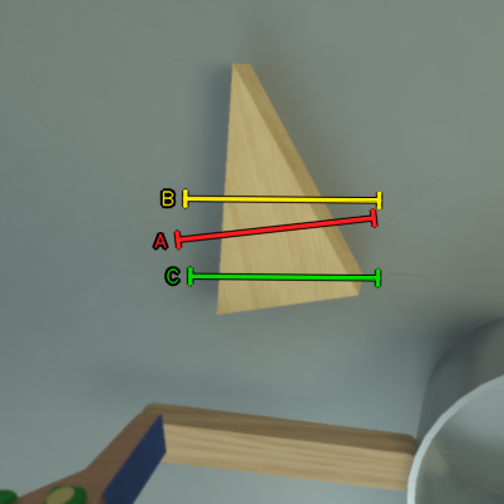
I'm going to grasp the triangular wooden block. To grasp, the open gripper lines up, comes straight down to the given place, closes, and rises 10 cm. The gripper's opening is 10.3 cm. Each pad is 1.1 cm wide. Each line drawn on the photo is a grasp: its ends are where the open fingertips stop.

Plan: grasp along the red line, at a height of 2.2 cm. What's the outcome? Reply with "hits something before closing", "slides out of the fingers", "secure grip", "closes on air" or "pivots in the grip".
secure grip
